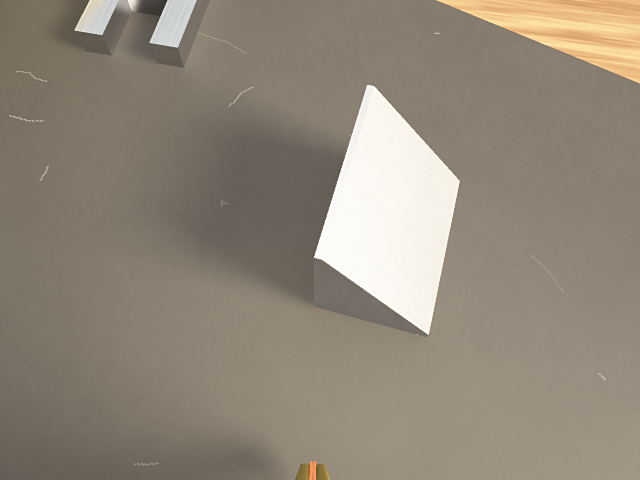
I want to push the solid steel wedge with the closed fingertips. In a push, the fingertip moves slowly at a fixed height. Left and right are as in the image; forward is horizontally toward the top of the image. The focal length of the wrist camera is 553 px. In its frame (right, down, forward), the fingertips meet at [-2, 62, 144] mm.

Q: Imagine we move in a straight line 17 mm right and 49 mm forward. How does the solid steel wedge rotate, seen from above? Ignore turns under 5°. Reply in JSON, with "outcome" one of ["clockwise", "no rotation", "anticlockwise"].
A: {"outcome": "no rotation"}
